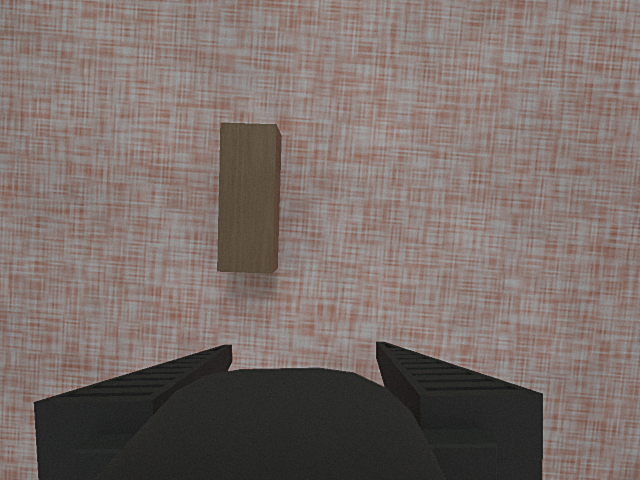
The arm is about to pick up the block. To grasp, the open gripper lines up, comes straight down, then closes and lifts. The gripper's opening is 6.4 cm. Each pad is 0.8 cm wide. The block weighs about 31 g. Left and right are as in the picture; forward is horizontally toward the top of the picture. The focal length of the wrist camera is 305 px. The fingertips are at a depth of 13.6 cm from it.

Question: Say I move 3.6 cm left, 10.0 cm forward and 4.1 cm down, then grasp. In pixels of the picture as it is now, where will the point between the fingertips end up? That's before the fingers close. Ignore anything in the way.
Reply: (244, 147)

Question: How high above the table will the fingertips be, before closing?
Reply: 1.3 cm

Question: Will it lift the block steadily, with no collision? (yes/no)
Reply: yes

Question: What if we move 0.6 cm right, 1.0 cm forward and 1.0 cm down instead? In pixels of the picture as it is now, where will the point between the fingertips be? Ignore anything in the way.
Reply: (317, 323)

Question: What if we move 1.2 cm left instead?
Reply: (277, 351)

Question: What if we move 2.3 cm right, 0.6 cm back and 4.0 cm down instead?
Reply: (348, 334)

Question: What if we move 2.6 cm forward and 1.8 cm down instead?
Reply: (306, 285)

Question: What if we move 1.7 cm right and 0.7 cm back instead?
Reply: (341, 368)

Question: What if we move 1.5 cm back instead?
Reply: (304, 384)

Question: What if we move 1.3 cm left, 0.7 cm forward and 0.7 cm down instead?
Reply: (277, 331)
